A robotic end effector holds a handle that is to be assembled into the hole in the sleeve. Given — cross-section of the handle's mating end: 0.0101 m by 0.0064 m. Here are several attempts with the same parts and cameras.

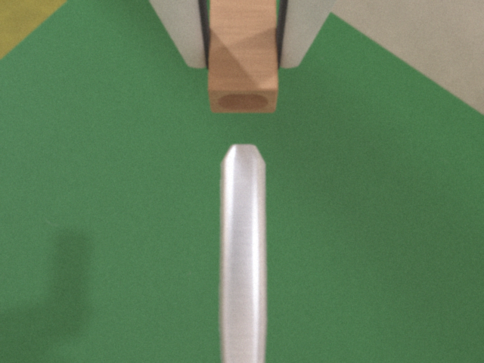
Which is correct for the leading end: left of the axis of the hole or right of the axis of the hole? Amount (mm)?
0 mm
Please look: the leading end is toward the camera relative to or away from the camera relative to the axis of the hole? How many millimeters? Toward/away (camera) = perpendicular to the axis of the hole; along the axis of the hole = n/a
0 mm
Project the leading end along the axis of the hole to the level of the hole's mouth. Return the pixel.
(243, 102)
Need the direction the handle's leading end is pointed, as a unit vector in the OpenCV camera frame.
[0.00, -0.95, 0.30]

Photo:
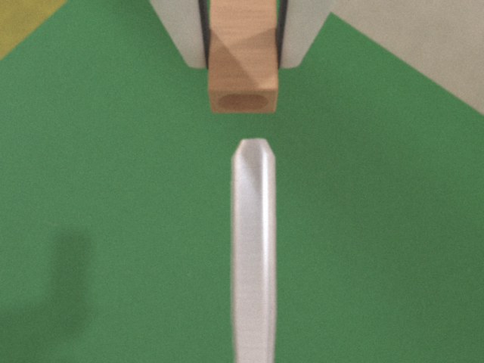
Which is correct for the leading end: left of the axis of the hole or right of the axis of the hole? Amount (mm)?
Right, 2 mm
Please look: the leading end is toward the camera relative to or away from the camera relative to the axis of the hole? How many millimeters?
Toward, 1 mm
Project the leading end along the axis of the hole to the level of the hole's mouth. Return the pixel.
(252, 101)
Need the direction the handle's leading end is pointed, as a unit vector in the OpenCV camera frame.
[0.00, -0.98, 0.18]

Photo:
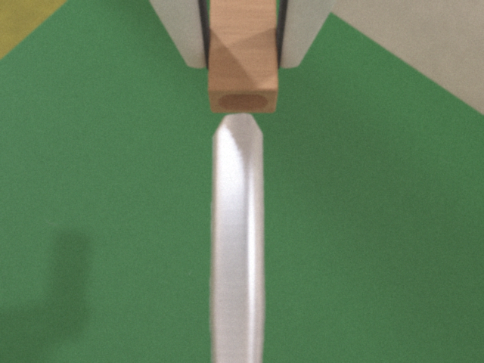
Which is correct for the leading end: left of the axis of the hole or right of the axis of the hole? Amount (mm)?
Left, 1 mm
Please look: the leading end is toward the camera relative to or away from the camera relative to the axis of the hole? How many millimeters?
Toward, 15 mm
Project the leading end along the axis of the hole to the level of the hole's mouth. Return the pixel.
(237, 70)
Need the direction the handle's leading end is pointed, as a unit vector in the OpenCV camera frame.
[0.00, -0.95, 0.30]

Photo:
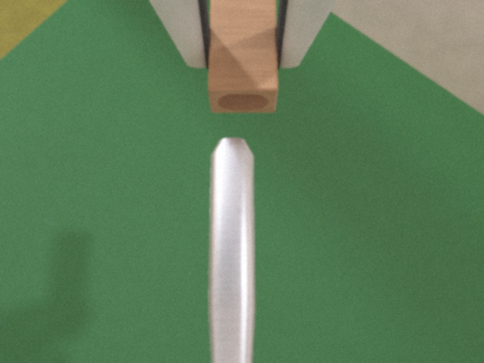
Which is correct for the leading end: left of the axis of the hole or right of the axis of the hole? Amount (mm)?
Left, 3 mm
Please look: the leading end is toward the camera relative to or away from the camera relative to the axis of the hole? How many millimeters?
Away, 3 mm
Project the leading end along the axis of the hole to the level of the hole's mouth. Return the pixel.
(232, 108)
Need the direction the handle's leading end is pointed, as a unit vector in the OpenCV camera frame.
[-0.01, -0.94, 0.35]
